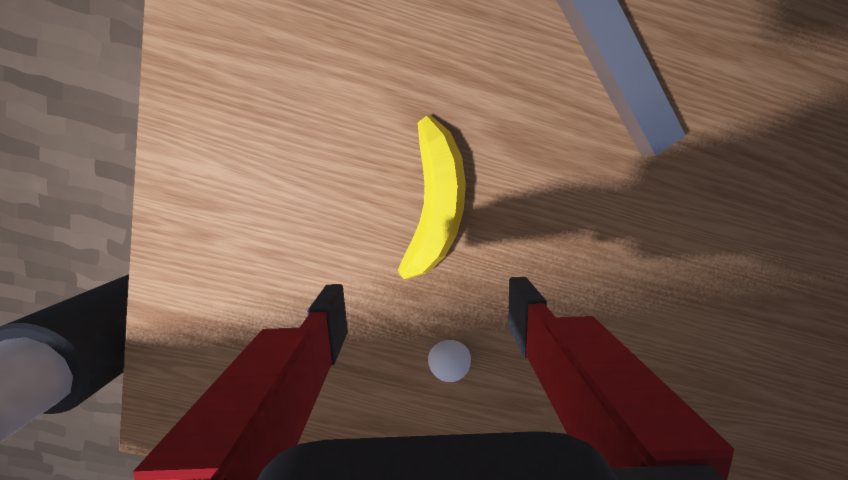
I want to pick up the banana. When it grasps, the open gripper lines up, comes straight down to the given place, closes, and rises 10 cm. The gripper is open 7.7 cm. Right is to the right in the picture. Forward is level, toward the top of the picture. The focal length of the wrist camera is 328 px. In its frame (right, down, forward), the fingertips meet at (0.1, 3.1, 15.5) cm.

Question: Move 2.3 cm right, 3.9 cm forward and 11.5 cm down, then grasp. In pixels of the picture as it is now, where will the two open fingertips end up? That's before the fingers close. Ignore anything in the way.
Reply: (404, 196) and (502, 192)

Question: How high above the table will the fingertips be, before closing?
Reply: 0.7 cm

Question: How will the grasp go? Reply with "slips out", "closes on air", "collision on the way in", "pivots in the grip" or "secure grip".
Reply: secure grip

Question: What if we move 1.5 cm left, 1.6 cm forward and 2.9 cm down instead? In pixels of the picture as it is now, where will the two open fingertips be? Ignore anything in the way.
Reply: (328, 258) and (469, 252)

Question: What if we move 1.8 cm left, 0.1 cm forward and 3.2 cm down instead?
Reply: (327, 282) and (463, 276)

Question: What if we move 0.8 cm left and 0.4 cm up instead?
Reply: (327, 312) and (493, 305)
